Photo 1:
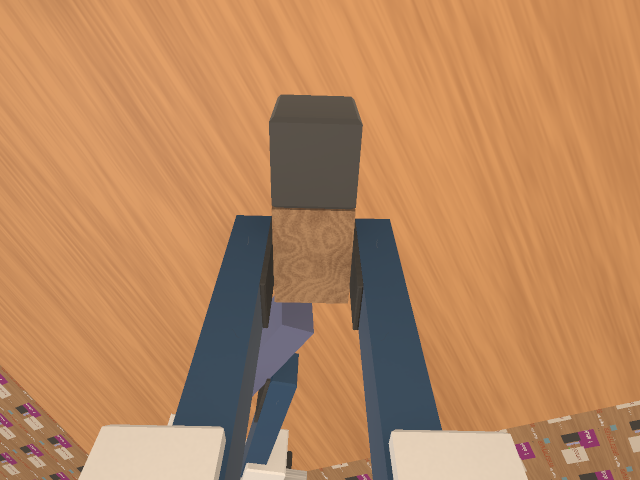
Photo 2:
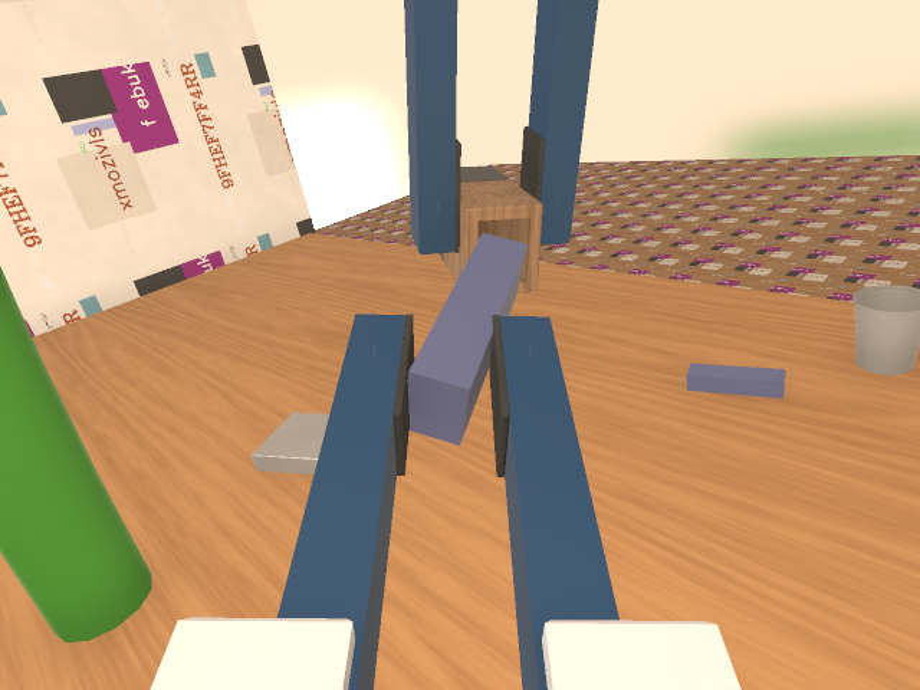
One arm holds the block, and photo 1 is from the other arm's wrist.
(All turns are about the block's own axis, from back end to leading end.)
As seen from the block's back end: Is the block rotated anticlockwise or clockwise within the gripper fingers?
Clockwise
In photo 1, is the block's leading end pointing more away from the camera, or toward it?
Toward
